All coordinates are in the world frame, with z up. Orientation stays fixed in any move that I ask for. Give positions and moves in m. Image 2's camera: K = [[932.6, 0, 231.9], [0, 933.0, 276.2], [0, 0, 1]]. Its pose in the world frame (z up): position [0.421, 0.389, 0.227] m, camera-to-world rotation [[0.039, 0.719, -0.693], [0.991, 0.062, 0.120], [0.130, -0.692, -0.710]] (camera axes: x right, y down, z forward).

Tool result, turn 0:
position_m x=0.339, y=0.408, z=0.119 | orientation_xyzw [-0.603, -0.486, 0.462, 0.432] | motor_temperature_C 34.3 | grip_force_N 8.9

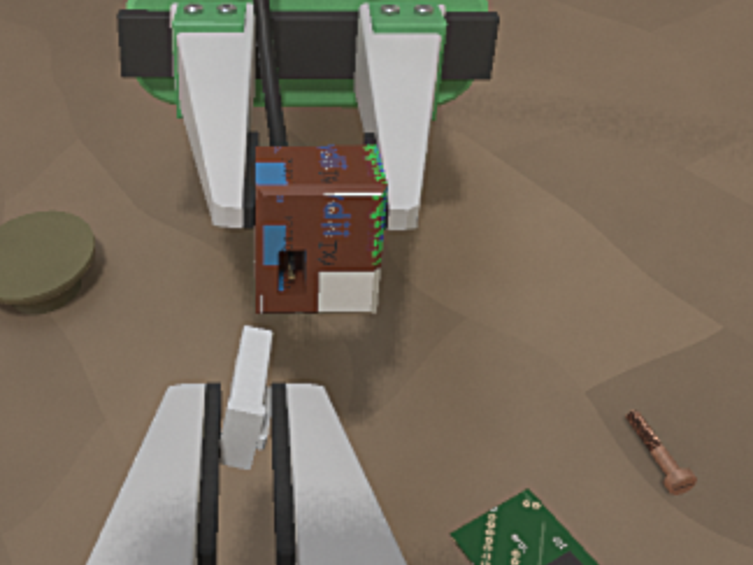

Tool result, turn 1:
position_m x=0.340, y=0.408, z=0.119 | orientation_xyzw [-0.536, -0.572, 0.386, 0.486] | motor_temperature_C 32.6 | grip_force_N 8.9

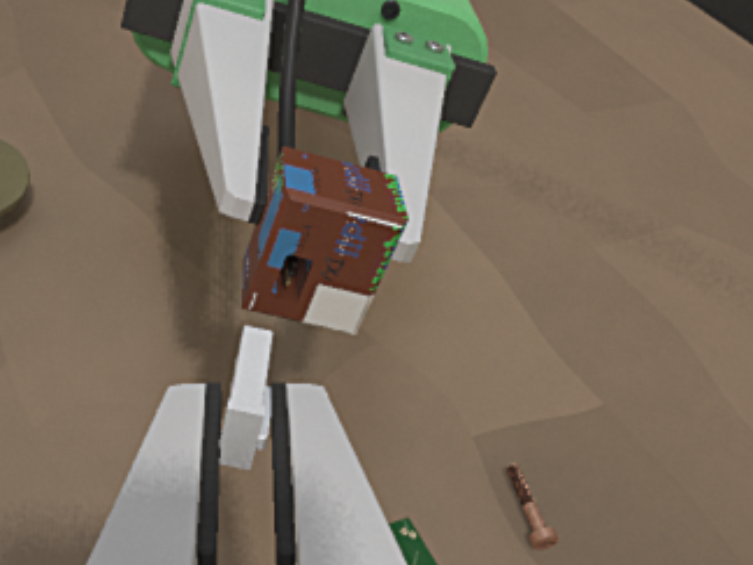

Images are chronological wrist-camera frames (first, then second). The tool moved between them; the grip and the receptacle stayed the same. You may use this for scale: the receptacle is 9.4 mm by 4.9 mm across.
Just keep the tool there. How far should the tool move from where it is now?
x=0.000, y=0.000, z=0.000
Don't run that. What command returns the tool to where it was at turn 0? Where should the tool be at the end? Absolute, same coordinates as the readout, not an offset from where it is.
x=0.339, y=0.408, z=0.119
